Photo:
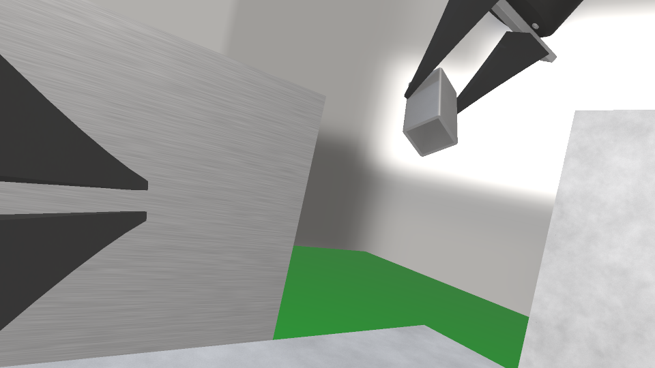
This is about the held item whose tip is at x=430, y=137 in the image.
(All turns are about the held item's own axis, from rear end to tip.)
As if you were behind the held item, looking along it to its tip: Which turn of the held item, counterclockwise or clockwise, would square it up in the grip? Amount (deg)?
clockwise, 15°
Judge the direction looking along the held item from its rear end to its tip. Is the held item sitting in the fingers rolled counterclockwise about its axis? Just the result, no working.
yes
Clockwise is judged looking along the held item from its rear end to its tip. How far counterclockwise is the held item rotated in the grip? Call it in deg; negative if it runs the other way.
15
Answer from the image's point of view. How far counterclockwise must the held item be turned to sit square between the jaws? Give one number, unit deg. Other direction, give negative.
15
